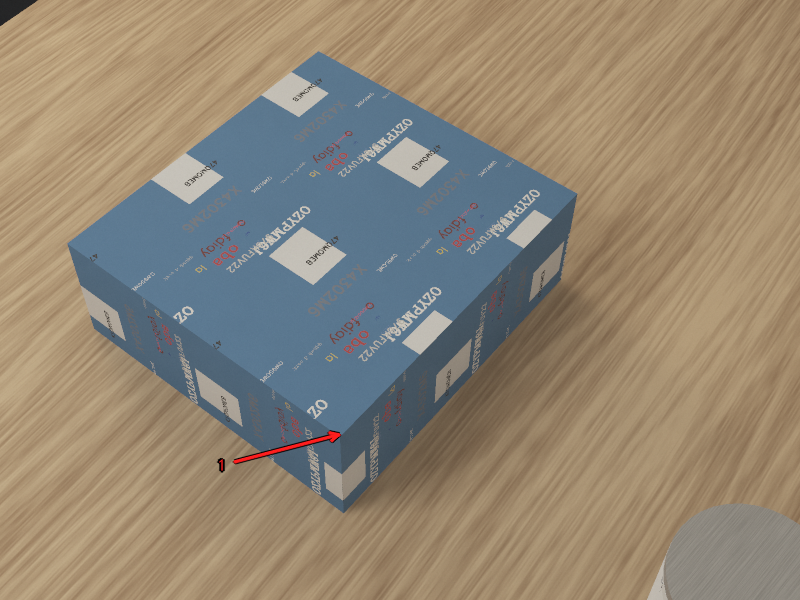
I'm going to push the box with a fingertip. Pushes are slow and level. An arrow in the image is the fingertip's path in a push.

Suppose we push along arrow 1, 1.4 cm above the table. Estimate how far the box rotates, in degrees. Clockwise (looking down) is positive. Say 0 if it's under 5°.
-14
